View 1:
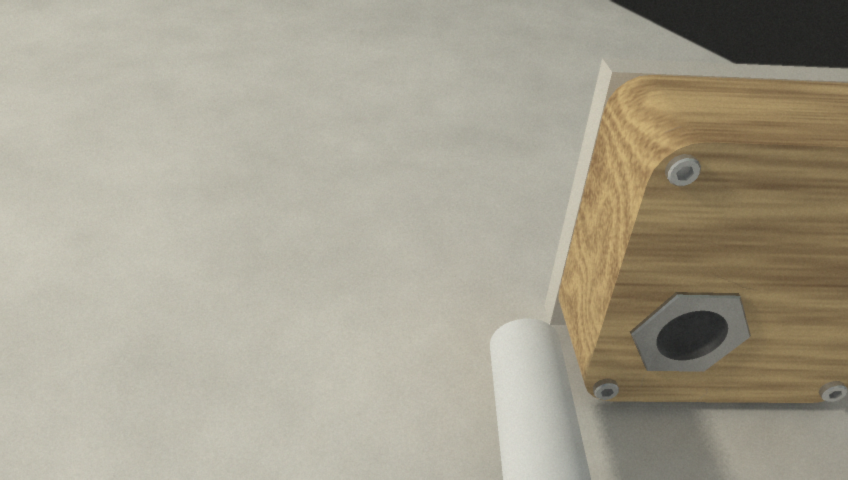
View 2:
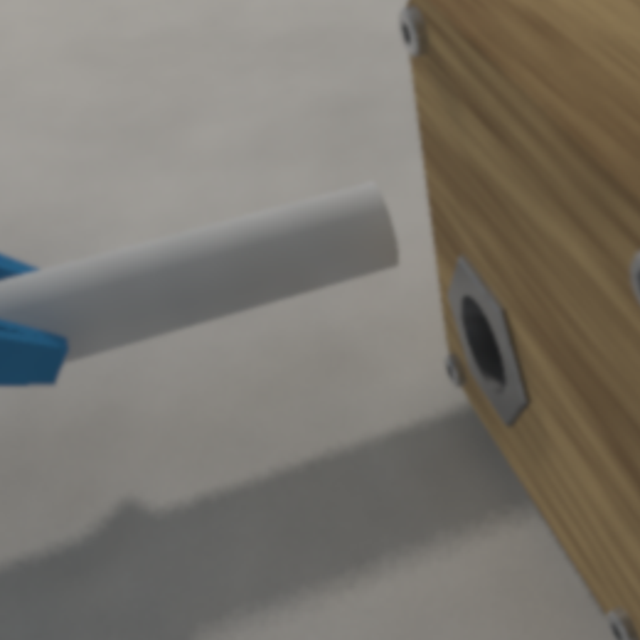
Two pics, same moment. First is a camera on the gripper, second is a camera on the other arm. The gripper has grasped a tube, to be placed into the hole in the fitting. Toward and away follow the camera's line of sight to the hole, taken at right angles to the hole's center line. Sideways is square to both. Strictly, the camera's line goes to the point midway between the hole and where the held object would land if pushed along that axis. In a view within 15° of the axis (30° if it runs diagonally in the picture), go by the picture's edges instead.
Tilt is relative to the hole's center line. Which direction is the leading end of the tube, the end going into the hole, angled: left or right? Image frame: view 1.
right

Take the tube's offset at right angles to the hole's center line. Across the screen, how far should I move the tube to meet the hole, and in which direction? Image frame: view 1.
34.6 mm to the right

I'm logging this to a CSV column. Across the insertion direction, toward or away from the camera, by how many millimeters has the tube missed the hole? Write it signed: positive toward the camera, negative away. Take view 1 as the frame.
16.1
